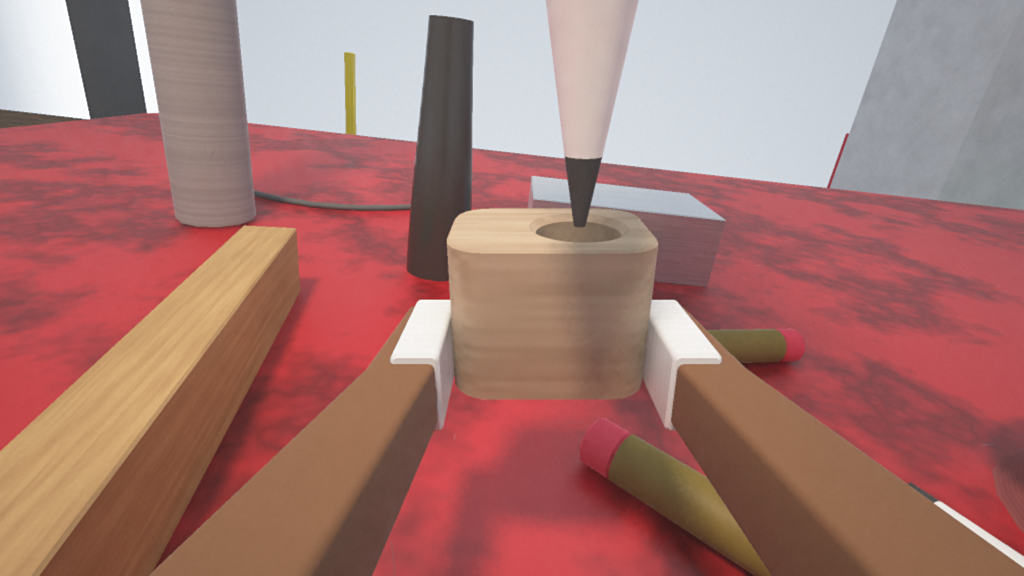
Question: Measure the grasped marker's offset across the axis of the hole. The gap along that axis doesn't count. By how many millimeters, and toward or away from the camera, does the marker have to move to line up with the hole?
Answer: 27.6 mm away from the camera.
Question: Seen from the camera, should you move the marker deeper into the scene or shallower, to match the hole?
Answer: Deeper
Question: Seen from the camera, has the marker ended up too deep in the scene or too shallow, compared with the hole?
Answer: Too shallow
